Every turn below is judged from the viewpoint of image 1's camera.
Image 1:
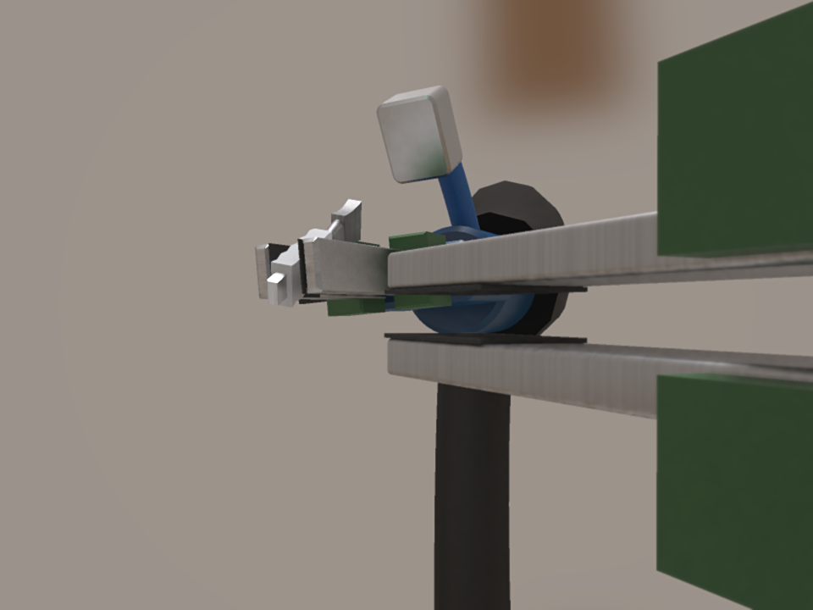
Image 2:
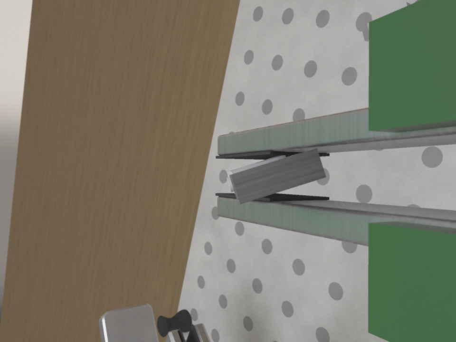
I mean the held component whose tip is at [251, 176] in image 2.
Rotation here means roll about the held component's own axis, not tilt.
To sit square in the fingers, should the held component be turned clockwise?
No
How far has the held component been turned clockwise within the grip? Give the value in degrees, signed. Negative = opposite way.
18
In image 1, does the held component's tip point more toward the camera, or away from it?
Toward
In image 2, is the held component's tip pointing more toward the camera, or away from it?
Away
